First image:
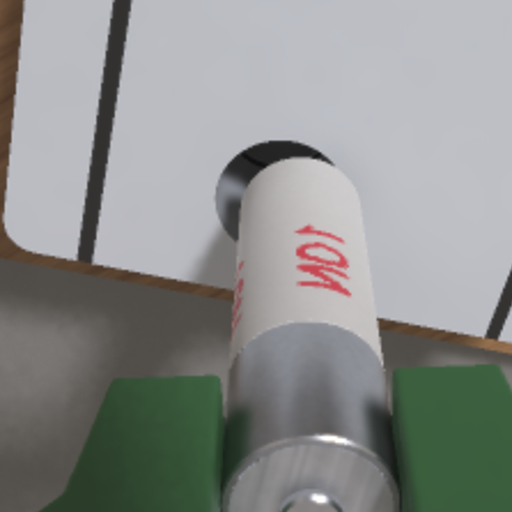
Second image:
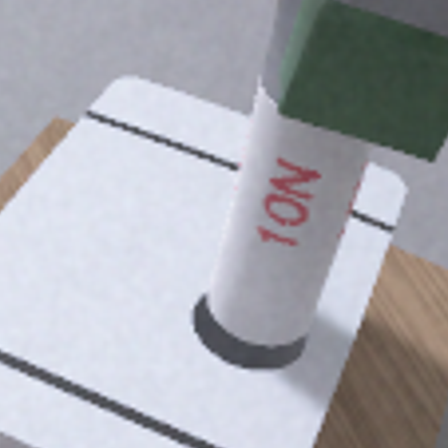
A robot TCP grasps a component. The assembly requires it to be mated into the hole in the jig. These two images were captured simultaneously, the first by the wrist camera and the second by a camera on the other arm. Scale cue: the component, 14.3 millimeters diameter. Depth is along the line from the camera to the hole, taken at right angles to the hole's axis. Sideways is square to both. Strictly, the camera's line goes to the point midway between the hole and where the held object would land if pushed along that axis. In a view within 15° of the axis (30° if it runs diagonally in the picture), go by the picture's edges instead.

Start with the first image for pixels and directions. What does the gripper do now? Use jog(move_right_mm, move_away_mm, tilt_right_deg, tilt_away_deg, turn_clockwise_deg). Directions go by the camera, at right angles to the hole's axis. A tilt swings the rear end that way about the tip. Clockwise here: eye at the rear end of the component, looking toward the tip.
jog(-2.3, -0.7, 0, 0, 0)
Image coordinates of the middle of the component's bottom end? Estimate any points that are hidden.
(300, 211)
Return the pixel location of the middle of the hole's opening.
(280, 201)
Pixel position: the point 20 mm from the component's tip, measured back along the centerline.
(303, 302)
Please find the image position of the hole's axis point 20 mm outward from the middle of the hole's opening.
(280, 289)
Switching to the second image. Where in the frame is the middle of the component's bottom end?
(259, 307)
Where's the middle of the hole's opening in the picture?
(250, 325)
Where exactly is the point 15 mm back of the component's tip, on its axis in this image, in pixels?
(286, 222)
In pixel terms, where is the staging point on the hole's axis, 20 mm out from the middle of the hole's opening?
(286, 209)
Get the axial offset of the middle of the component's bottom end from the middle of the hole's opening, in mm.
1.3
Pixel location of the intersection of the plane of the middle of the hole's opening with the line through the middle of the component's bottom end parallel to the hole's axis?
(257, 314)
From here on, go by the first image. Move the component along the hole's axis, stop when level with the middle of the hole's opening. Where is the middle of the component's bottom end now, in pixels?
(300, 206)
